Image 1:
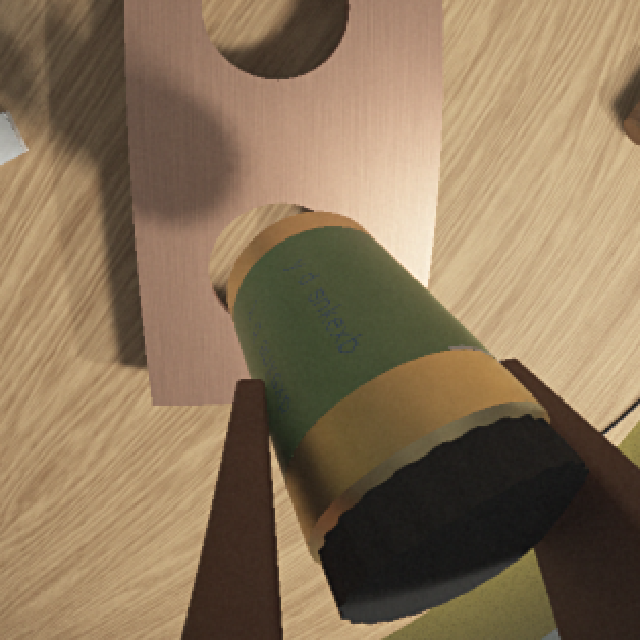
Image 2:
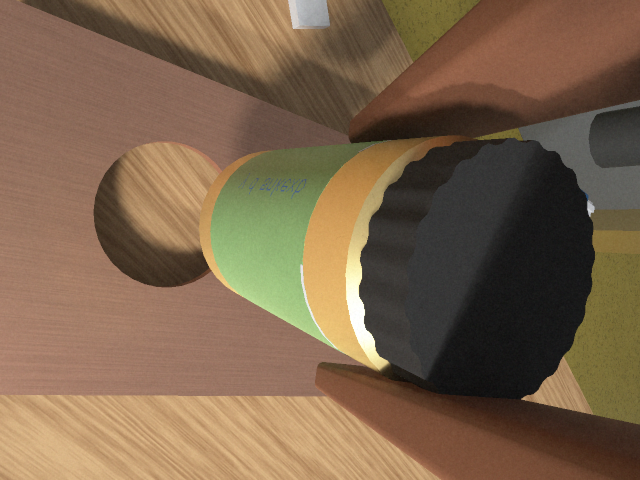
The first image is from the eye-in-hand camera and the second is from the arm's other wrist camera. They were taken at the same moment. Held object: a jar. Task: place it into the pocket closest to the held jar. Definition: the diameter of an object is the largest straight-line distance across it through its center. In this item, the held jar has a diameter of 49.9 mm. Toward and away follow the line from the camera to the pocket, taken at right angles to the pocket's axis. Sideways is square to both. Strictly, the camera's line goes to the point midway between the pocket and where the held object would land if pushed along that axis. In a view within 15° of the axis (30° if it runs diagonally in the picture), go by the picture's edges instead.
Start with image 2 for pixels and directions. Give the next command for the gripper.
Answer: Swing the jar's rear end 5° toward the top of the picture and 6° further from the camera, pivoting on its leading end. Shift the jar 3.8 mm toward the top of the picture and 16.2 mm nearer to the camera. Then push it straight in.
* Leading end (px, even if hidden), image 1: (304, 282)
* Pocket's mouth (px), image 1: (277, 268)
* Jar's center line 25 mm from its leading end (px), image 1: (332, 327)
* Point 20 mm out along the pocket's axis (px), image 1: (286, 290)
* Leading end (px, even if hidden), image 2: (269, 226)
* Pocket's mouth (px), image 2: (171, 214)
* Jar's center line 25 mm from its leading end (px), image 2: (305, 233)
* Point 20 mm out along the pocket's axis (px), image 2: (191, 214)
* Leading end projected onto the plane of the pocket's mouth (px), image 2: (209, 224)
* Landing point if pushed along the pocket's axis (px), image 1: (279, 231)
